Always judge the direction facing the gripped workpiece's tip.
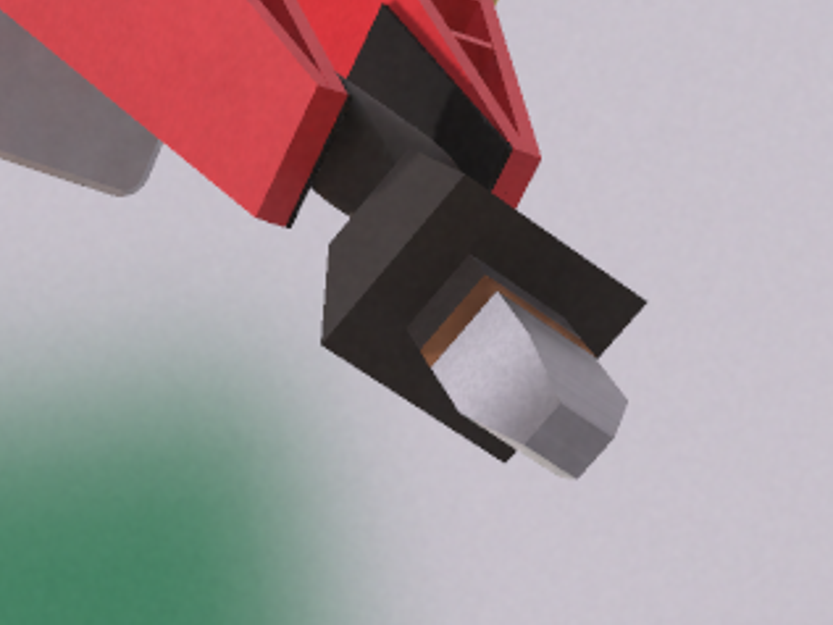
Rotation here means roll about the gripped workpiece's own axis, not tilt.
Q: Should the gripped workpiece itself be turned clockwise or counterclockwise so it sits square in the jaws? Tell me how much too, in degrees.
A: 15° counterclockwise
